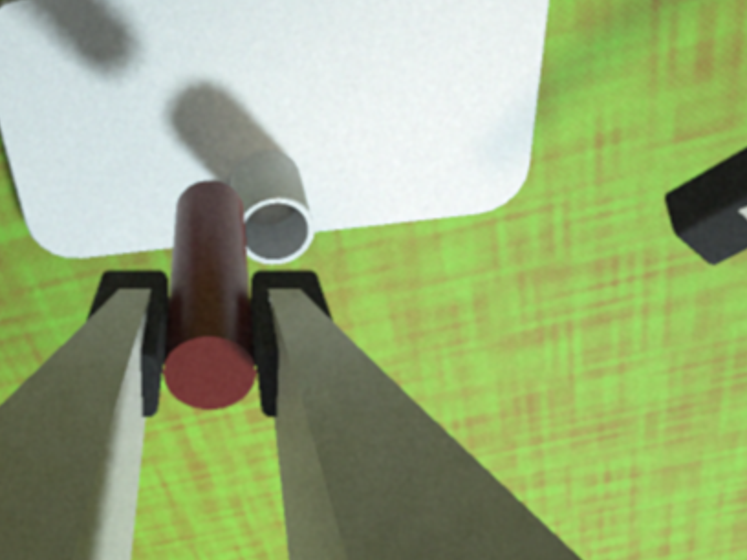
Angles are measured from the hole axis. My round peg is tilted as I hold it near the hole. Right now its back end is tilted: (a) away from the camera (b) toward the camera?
b

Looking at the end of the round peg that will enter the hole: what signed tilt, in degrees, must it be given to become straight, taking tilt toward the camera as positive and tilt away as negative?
2°

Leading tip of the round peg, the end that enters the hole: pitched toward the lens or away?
Away

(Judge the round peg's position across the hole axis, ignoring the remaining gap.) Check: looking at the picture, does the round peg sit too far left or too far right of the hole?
Too far left

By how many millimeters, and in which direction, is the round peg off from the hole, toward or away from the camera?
12 mm toward the camera

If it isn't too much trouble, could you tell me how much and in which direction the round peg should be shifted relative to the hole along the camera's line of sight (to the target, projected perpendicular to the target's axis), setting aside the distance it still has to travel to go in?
12 mm away from the camera

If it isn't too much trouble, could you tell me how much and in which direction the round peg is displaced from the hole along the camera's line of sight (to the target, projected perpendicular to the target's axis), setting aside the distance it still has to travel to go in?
12 mm toward the camera
